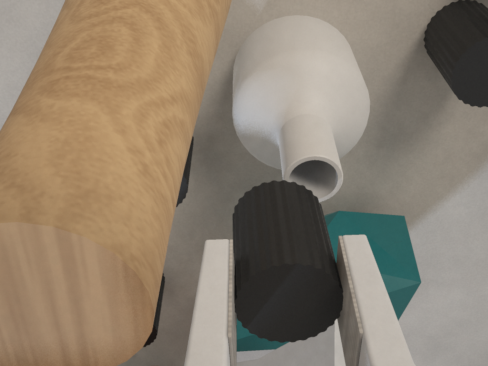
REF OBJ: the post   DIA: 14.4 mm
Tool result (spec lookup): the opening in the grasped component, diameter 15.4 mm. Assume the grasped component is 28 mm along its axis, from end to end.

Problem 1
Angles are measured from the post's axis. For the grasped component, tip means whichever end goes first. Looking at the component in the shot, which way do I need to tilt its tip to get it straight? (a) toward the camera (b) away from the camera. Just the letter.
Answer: a

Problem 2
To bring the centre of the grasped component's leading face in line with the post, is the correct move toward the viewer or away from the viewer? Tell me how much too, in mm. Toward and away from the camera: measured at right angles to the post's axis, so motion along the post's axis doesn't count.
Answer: Toward, 3.6 mm

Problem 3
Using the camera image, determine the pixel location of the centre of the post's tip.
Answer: [313, 180]

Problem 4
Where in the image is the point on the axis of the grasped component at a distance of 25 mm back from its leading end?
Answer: [288, 294]

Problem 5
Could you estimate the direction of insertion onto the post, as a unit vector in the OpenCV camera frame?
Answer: [-0.01, -0.59, 0.80]

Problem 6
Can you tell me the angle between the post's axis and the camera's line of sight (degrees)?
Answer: 36.9°

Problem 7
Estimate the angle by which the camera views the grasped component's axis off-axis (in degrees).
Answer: 37.1°

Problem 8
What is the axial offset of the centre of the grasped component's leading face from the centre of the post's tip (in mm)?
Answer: 7.9 mm

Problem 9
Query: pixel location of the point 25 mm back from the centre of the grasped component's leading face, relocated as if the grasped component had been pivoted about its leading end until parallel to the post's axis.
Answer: [284, 300]

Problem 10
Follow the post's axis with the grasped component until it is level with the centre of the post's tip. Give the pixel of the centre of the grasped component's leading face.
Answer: [275, 197]
